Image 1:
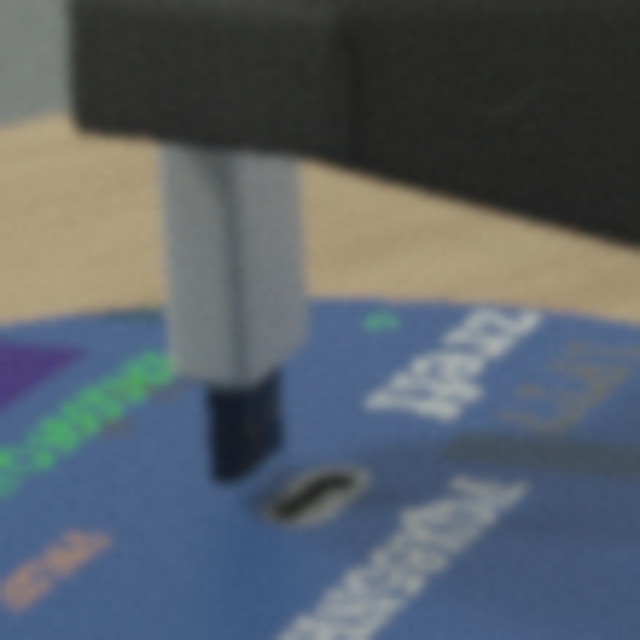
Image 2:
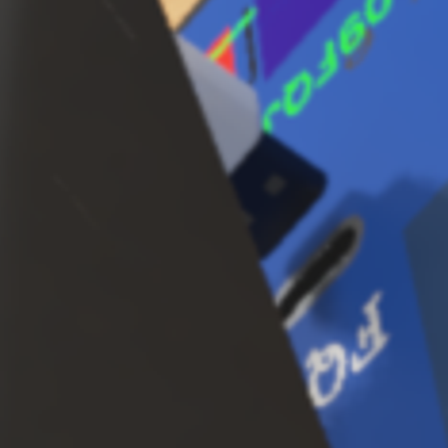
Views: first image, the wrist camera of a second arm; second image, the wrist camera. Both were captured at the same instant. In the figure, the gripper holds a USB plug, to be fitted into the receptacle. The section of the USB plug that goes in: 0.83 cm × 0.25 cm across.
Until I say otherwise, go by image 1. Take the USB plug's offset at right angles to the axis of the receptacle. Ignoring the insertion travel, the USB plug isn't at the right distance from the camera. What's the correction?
Bring it closer to the camera.
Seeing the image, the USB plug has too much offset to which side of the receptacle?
The left
